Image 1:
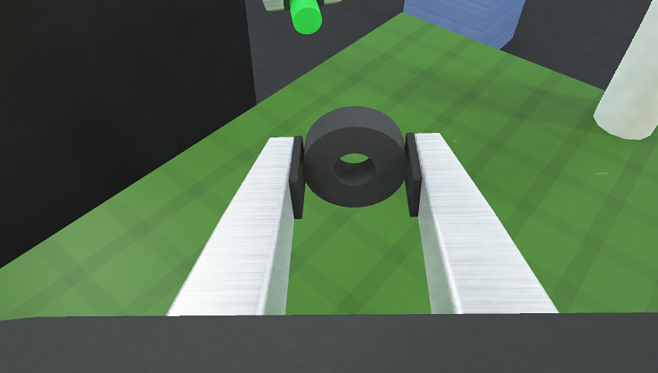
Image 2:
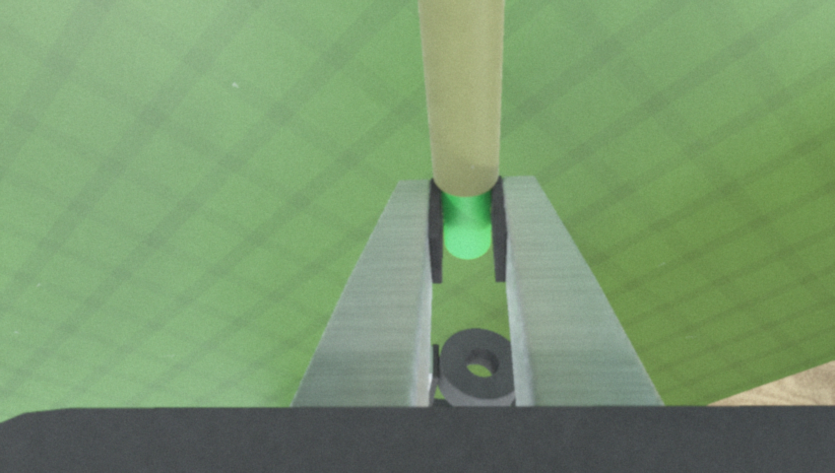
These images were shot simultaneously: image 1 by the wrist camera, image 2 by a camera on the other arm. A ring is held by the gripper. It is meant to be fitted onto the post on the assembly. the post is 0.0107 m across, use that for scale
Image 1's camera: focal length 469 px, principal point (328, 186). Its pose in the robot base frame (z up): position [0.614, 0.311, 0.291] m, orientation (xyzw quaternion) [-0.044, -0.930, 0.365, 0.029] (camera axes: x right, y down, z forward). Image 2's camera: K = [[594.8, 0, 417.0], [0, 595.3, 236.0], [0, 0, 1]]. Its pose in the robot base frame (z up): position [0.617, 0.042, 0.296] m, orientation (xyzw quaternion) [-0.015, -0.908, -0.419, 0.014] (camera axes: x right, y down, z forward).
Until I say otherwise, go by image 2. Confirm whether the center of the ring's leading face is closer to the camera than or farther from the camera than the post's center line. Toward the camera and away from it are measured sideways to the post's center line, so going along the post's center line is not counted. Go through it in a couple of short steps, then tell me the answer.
Image 2: leading end at (482, 362), post at (467, 240)
Image 1: leading end at (354, 147), post at (307, 21)
Let g be the gap along the axis, d the offset away from image 2's camera, and s the offset to the right in image 2
s ≈ 3.6 mm
In image 2 it looks 39.3 mm out along the axis: 0.61 g - 0.79 d + 0.02 s = 39.3
In image 1 it looks 35.3 mm out along the axis: 0.51 g + 0.85 d + 0.12 s = 35.3
Solving: g = 66.1 mm, d = 1.4 mm
Answer: farther
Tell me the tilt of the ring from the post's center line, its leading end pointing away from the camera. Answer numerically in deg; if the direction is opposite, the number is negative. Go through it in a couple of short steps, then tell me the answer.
Leading end at (482, 362)
10 mm back along its center line: (476, 378)
If it were straight, that would be at (482, 375)
The difference has a component of 3.9 px closer to the camera
At about 2.78 px/mm, that's 3.9 / 2.78 = 1.4 mm
Its tail end leans asin(1.4 / 10) = 8° that way, so its leading end points farther from the camera
Answer: 8
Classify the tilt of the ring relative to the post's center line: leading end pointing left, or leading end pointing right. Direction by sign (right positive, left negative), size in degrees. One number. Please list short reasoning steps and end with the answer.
Leading end at (482, 362)
10 mm back along its center line: (476, 378)
If it were straight, that would be at (482, 375)
The difference has a component of 5.6 px left
At about 2.99 px/mm, that's 5.6 / 2.99 = 1.9 mm
Its tail end leans asin(1.9 / 10) = 11° that way, so its leading end points right
Answer: 11
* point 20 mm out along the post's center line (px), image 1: (315, 52)
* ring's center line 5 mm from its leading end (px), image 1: (354, 159)
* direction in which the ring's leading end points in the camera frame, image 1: [0.03, -0.67, 0.74]
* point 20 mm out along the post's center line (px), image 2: (468, 287)
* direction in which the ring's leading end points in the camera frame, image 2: [0.11, -0.71, -0.69]
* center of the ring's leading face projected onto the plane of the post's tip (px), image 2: (482, 235)
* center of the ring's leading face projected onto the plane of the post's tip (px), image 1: (317, 23)
